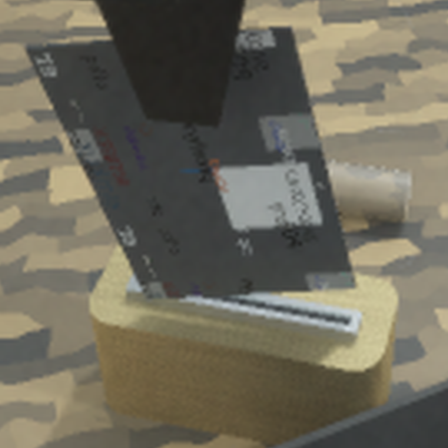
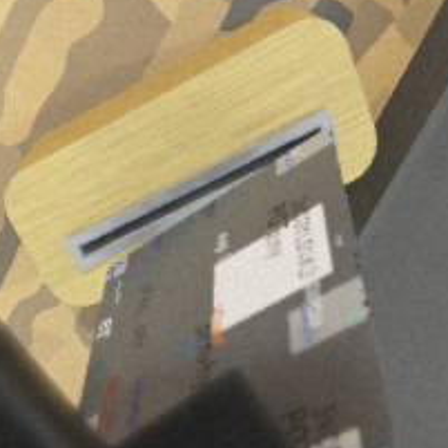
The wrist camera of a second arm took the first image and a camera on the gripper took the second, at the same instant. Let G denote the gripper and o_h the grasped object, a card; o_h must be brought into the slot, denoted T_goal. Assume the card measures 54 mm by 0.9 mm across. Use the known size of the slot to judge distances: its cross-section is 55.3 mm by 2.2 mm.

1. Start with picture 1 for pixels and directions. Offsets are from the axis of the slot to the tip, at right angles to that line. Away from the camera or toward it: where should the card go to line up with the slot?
Away from it
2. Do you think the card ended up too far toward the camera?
Yes
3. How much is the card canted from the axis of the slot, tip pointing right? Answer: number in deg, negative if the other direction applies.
+11
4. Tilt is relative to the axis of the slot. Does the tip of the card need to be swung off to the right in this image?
No.
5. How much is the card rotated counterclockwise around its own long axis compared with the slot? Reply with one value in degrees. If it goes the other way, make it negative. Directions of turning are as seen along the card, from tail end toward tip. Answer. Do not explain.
+10
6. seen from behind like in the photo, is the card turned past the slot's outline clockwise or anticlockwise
anticlockwise
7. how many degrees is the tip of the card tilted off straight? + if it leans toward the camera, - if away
-6°
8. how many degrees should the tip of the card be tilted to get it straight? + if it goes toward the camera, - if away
+6°
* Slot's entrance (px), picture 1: [244, 300]
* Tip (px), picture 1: [250, 293]
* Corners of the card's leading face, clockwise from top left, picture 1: [152, 297], [351, 286], [351, 289], [152, 300]
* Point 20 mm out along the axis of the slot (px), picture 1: [241, 244]
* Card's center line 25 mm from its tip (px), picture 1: [228, 231]
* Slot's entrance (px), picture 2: [197, 194]
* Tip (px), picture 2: [212, 202]
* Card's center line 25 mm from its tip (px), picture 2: [209, 268]
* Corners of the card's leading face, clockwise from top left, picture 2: [113, 262], [323, 129], [325, 133], [116, 265]
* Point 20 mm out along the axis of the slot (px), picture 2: [201, 222]
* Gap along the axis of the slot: 5 mm
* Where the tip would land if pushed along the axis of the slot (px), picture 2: [210, 196]
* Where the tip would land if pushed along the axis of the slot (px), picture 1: [251, 306]
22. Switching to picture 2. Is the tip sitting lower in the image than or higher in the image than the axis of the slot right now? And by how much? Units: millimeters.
0 mm
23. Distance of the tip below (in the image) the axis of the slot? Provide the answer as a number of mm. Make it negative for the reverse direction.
0
